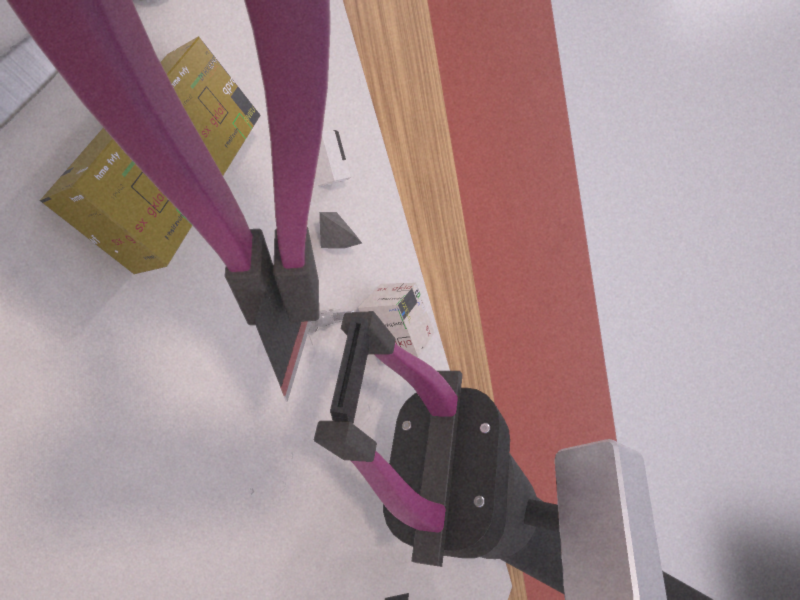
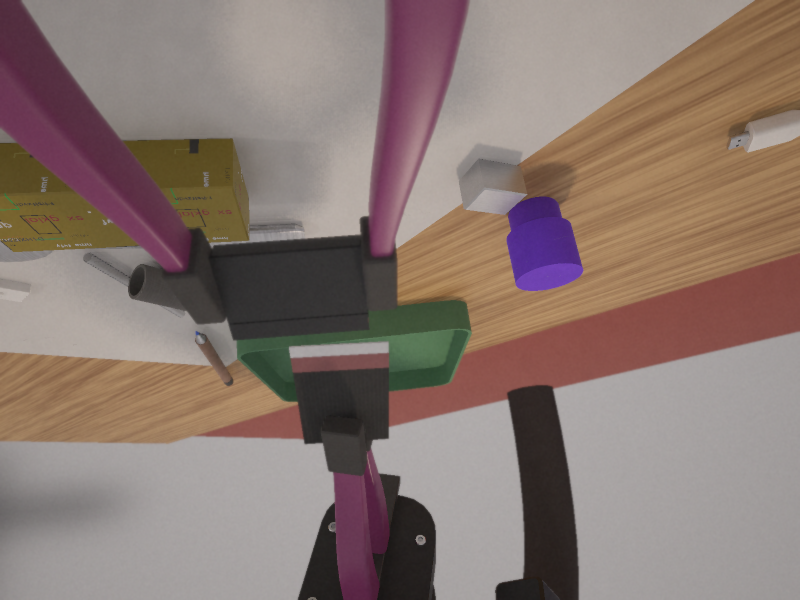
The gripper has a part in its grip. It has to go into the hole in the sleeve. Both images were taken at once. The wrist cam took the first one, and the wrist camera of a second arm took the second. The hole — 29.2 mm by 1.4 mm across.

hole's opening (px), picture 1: [349, 362]
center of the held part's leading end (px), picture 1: [300, 355]
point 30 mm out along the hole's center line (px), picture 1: [342, 318]
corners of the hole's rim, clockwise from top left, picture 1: [356, 322], [360, 323], [341, 406], [337, 405]
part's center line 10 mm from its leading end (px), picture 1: [295, 339]
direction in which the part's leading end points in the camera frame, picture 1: [-0.02, 0.54, 0.84]
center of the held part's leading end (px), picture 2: [339, 344]
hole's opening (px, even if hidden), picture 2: [302, 328]
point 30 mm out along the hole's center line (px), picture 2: [317, 409]
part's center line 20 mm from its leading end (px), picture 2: [343, 392]
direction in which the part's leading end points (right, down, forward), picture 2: [0.00, -0.80, -0.61]
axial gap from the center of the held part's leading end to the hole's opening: 16.8 mm
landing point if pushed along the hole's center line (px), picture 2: [332, 297]
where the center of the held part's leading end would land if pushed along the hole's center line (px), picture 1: [307, 377]

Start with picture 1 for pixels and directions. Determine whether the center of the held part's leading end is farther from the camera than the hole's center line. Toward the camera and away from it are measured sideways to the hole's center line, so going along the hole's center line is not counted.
no

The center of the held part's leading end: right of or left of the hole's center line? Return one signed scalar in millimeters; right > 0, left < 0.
-13.8

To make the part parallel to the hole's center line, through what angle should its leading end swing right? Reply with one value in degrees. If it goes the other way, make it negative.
1

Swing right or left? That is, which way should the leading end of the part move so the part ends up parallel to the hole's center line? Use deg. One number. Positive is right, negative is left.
1

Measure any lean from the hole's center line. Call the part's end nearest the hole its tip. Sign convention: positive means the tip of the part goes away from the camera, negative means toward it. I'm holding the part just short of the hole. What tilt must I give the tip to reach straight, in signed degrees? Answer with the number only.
2

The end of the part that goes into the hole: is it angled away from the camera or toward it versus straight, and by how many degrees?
Toward the camera, 2°

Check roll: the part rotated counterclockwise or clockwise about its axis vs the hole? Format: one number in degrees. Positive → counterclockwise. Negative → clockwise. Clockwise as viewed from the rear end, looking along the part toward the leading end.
0

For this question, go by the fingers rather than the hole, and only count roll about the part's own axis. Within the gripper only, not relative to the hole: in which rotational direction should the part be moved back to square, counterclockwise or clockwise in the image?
Counterclockwise

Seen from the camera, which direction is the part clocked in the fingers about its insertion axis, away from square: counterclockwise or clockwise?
clockwise

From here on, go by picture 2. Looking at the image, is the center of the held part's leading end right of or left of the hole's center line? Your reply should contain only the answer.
right

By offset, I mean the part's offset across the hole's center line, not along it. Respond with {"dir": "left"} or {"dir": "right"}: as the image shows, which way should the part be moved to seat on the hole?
{"dir": "left"}
